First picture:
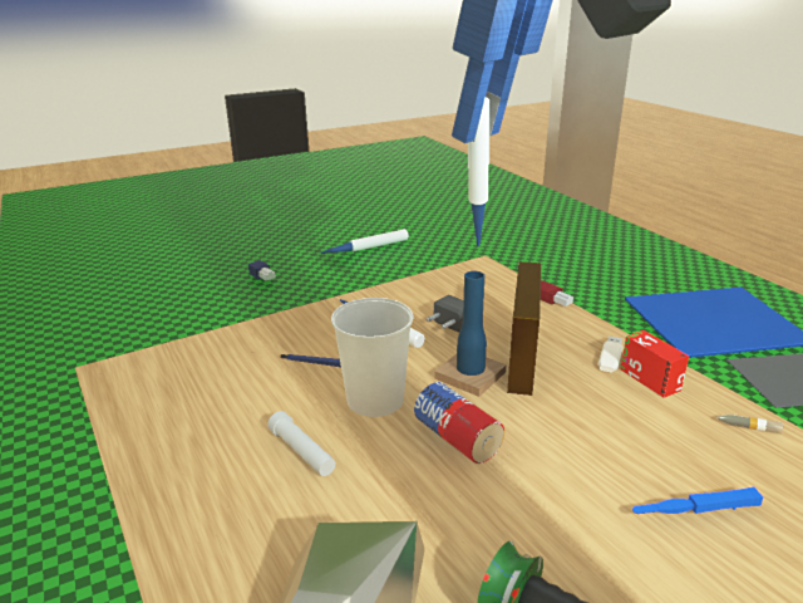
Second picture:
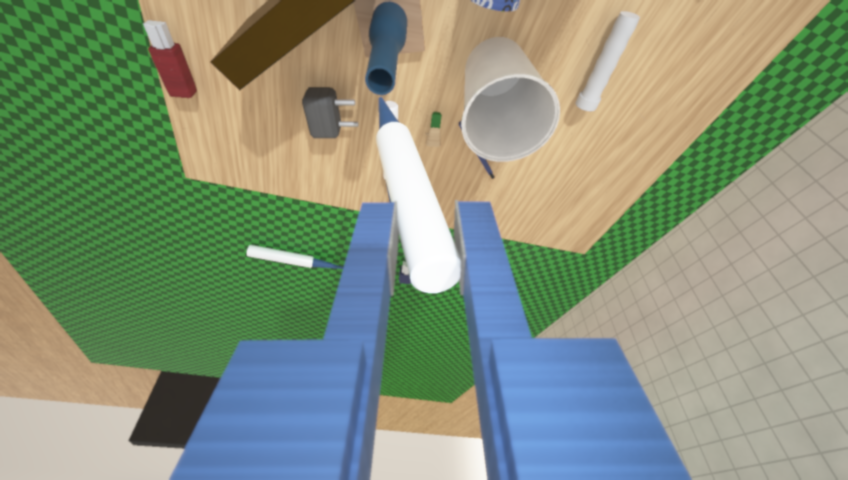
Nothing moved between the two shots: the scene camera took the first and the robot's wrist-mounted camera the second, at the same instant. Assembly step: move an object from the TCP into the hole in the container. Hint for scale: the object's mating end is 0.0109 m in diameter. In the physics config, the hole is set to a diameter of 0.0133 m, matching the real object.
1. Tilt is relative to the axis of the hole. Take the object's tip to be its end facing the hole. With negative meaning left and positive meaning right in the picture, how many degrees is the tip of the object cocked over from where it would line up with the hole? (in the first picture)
2°
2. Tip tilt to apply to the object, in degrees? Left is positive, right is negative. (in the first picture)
+2°
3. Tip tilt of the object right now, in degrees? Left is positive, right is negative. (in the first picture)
-2°
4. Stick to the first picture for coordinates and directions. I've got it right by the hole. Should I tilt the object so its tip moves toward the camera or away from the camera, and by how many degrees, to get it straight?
Tip toward the camera, 13°
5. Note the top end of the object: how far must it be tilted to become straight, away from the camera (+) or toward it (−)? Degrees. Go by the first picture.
13°
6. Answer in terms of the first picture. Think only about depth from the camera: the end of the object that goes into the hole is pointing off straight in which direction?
Away from the camera
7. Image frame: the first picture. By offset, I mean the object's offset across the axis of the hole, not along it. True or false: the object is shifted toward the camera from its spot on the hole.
True
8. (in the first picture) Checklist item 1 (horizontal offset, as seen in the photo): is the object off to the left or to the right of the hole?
Right
